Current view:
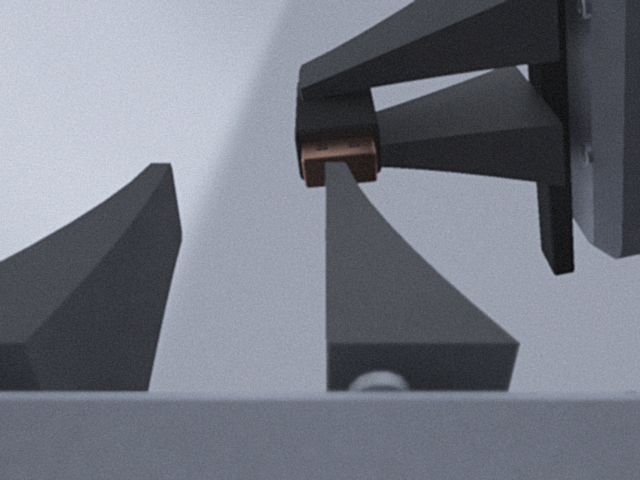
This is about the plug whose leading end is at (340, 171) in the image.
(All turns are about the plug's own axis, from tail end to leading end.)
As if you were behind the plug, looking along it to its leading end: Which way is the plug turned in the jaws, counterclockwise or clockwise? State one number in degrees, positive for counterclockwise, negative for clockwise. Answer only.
+9
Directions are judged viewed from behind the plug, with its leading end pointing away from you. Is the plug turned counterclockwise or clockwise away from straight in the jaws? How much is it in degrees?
Counterclockwise, 9°
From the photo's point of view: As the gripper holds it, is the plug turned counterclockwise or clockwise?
Clockwise
